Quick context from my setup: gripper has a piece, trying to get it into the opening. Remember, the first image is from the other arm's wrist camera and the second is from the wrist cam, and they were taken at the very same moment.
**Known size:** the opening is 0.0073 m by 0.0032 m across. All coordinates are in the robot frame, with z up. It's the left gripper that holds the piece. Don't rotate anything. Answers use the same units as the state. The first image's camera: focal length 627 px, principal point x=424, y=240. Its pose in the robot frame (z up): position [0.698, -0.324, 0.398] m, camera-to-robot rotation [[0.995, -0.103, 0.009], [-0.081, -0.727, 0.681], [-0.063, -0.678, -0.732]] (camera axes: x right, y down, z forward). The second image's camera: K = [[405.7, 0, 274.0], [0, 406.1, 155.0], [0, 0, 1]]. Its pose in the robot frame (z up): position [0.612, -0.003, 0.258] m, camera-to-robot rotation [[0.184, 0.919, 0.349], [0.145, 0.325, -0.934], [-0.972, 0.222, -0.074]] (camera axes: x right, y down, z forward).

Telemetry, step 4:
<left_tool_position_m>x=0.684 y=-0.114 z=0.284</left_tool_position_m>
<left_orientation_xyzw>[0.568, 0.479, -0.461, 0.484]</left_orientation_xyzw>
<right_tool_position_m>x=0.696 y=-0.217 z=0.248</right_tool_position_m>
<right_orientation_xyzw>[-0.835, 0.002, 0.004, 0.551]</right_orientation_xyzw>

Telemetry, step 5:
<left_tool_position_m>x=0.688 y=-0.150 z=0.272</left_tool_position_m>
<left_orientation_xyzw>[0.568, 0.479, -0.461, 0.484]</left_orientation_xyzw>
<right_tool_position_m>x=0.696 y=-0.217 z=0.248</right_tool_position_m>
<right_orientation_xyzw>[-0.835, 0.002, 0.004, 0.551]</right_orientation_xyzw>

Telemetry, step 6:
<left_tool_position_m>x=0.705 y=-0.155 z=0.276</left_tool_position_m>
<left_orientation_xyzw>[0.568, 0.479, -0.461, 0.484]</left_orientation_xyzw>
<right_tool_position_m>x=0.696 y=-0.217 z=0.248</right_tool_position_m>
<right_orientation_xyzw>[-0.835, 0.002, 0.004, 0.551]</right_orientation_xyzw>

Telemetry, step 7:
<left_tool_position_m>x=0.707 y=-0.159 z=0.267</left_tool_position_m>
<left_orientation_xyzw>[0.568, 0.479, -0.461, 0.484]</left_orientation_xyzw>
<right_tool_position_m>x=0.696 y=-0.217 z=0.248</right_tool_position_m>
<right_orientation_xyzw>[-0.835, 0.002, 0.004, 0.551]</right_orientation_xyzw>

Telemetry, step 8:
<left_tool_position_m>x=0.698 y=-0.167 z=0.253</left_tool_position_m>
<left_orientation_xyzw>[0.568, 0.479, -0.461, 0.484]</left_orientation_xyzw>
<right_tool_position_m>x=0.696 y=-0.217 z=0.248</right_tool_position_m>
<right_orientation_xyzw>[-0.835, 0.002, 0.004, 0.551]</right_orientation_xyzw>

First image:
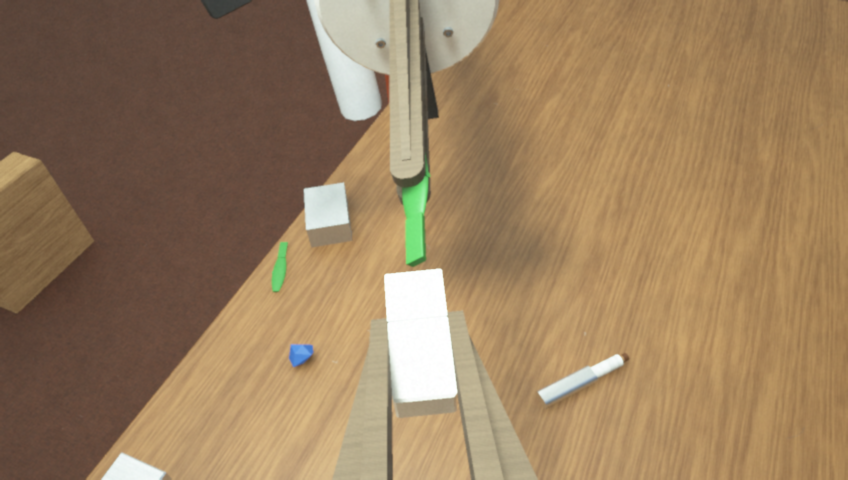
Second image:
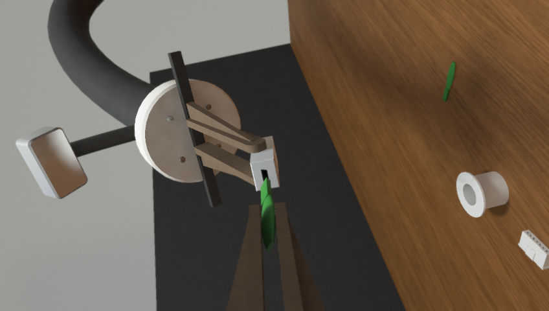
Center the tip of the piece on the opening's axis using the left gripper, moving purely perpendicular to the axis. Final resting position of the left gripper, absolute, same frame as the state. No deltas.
x=0.697 y=-0.167 z=0.253

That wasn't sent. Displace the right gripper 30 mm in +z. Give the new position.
x=0.696 y=-0.217 z=0.278
